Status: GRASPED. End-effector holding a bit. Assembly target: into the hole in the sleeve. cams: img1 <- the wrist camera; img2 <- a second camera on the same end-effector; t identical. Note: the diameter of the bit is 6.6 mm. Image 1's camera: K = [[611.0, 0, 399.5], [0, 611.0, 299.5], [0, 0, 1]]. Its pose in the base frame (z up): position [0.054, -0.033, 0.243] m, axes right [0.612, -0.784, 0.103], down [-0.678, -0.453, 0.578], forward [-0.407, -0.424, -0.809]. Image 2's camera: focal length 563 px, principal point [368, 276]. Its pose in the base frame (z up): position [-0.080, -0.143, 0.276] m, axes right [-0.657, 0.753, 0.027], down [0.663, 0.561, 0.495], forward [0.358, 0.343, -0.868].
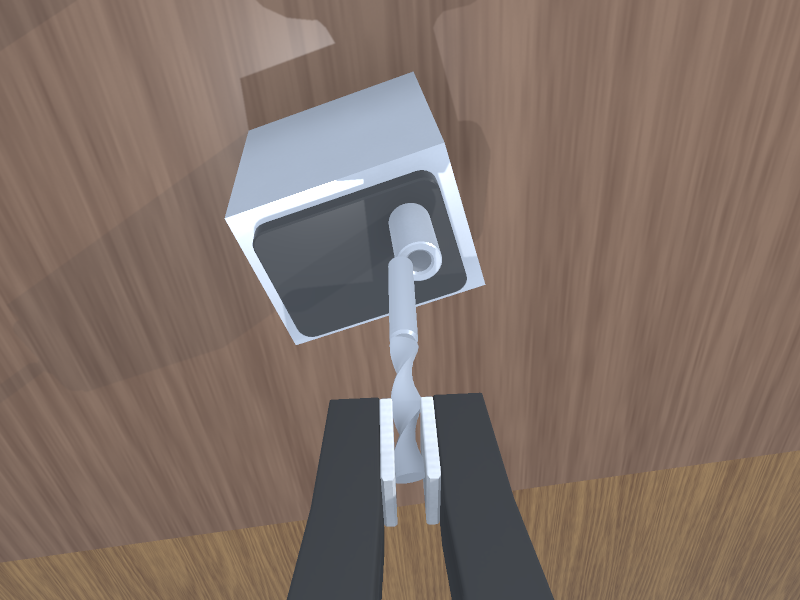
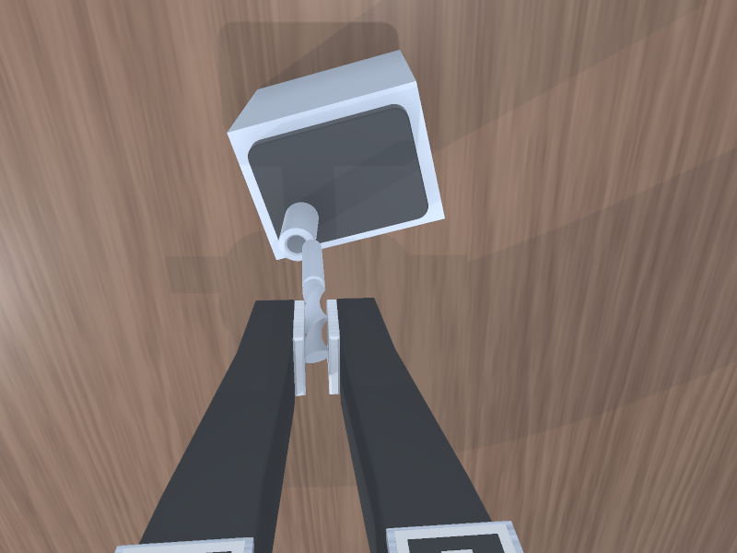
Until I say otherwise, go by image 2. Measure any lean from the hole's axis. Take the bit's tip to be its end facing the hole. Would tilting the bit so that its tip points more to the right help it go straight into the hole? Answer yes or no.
yes

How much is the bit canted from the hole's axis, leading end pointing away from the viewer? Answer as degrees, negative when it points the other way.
5

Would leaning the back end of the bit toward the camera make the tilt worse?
Yes

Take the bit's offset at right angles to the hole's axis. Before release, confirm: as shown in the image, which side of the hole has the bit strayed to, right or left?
Right

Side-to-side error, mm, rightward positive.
5.2 mm

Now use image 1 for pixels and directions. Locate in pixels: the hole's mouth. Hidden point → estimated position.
[419, 262]

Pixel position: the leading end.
[400, 264]

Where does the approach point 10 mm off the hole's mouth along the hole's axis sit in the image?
[424, 283]

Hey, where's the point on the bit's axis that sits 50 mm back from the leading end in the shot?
[406, 410]

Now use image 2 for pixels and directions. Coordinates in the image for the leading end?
[311, 247]

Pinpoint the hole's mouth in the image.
[296, 245]

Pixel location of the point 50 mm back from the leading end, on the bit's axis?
[315, 322]

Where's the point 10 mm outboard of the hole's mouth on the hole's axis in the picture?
[294, 259]

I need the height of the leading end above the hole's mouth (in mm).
1.0 mm

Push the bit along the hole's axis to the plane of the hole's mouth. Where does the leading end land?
[312, 246]

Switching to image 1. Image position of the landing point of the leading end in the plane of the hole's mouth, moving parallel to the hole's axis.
[400, 262]

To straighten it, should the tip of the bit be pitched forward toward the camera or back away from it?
The tip should be pitched back away from the camera.

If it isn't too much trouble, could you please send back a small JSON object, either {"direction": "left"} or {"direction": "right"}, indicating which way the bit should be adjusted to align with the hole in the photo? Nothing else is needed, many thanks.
{"direction": "right"}

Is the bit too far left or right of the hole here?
left
